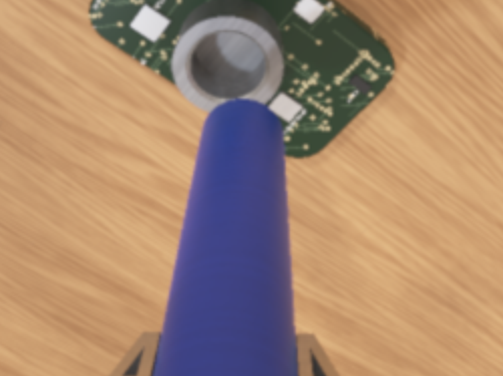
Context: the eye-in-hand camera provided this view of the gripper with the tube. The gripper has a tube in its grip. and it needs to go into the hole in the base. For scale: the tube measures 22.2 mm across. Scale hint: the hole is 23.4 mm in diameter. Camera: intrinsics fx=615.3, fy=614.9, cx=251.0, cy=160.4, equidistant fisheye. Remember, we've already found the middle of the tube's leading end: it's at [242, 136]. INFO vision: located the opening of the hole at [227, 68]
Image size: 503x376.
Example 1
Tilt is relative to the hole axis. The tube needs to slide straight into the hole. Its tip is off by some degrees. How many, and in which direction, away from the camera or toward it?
8 degrees, away from the camera.
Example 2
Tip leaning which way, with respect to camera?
Away from the camera.
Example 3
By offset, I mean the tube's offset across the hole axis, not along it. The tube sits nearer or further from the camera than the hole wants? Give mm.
Further, 5.2 mm.
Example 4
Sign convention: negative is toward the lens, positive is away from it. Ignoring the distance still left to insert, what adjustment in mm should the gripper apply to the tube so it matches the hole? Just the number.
-5.2
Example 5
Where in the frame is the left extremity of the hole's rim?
[189, 65]
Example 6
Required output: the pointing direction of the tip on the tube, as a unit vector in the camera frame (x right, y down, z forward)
[0.02, -0.47, 0.88]
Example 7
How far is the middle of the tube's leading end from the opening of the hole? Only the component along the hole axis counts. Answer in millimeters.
29.1 mm
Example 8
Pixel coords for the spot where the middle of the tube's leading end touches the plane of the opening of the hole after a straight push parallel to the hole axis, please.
[245, 84]
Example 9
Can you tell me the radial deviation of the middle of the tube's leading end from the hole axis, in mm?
8.0 mm
